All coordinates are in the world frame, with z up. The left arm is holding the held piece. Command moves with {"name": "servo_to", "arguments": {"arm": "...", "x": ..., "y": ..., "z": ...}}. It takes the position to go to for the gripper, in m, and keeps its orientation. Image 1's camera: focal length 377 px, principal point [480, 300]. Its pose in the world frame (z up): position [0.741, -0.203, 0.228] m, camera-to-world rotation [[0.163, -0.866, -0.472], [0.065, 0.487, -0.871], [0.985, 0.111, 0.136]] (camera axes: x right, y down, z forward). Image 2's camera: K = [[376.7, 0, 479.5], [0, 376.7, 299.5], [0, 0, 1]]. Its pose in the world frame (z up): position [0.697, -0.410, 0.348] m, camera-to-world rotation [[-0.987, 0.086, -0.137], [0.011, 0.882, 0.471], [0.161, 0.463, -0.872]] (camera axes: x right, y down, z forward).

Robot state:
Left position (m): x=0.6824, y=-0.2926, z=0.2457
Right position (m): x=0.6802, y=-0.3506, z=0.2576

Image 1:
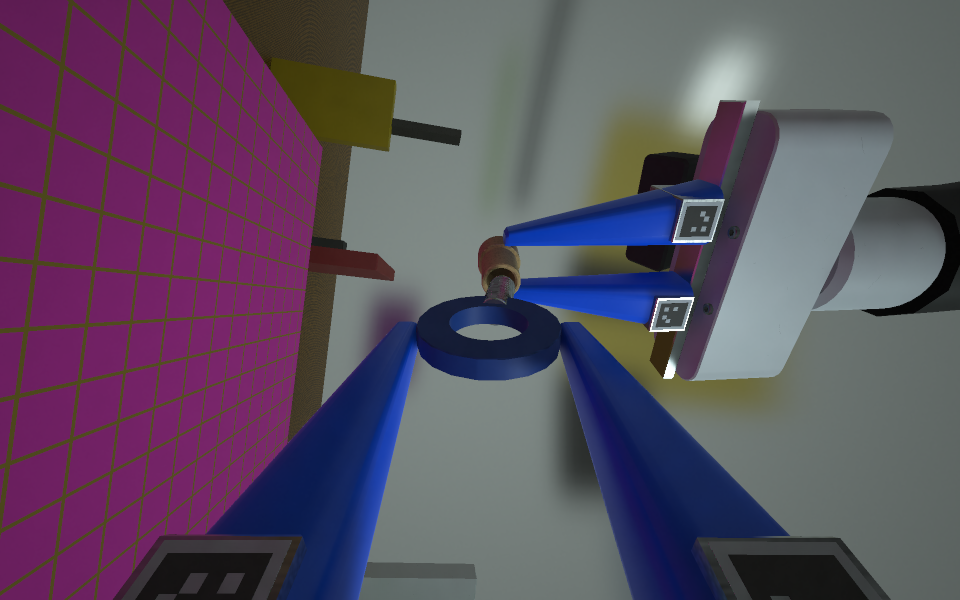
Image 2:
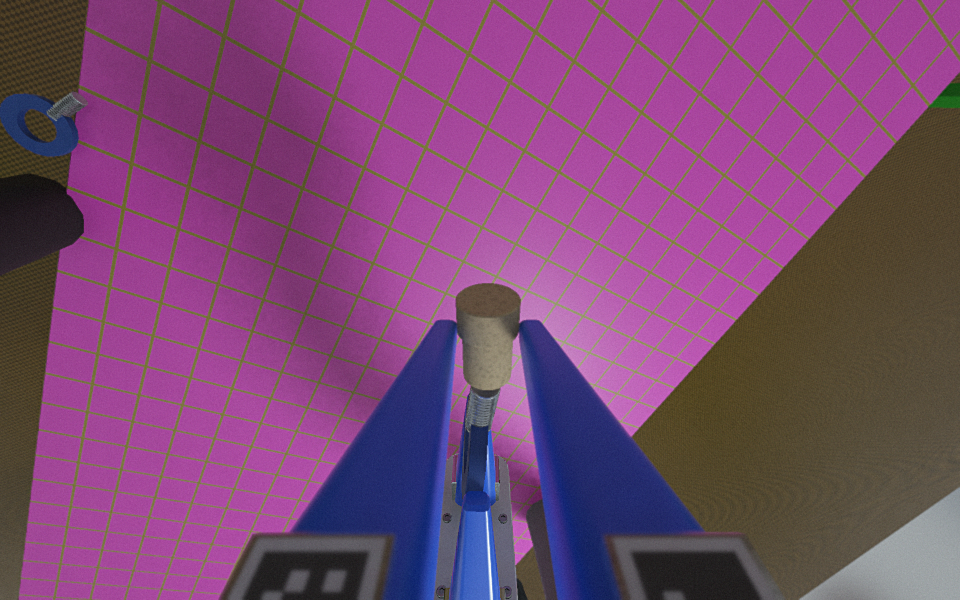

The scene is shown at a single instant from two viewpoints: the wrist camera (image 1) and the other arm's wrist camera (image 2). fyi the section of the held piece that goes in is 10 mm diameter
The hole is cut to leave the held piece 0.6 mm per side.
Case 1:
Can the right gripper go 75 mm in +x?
{"name": "servo_to", "arguments": {"arm": "right", "x": 0.7552, "y": -0.3506, "z": 0.2576}}
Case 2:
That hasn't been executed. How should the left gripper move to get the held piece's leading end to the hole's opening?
{"name": "servo_to", "arguments": {"arm": "left", "x": 0.6820, "y": -0.2979, "z": 0.2459}}
